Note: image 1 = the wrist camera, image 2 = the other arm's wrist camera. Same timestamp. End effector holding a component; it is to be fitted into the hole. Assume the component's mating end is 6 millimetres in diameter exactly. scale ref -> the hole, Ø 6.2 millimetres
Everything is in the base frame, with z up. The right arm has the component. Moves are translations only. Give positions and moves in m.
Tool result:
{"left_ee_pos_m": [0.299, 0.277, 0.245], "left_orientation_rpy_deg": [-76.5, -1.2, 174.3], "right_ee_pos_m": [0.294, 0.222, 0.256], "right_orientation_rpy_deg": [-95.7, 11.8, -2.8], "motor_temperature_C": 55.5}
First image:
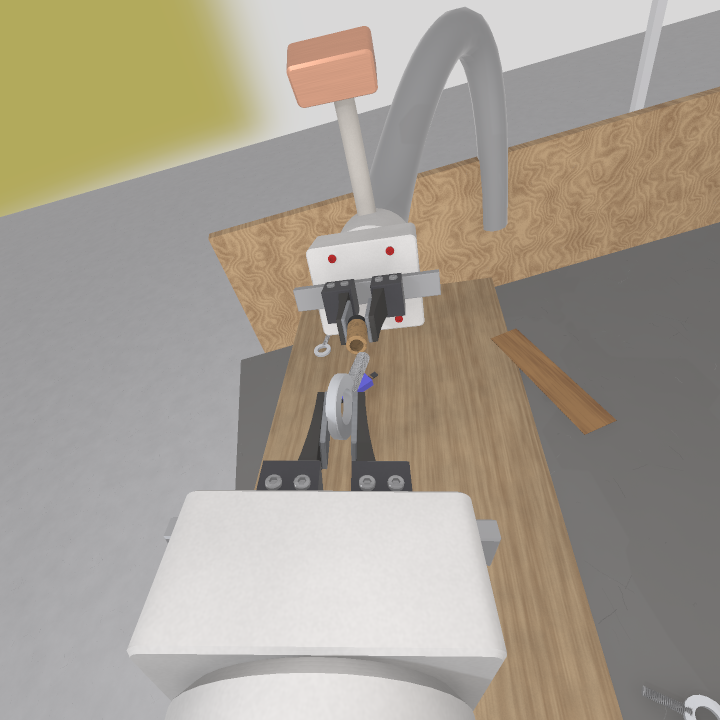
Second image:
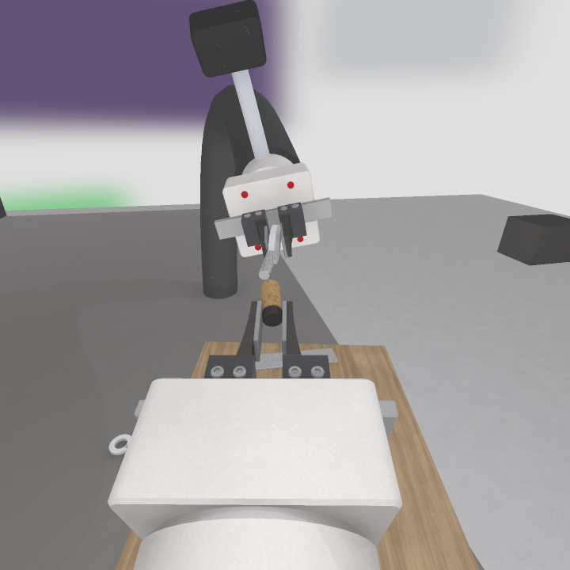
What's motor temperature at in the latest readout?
55.5 C
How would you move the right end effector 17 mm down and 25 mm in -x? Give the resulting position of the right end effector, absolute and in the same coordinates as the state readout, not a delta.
[0.269, 0.222, 0.239]
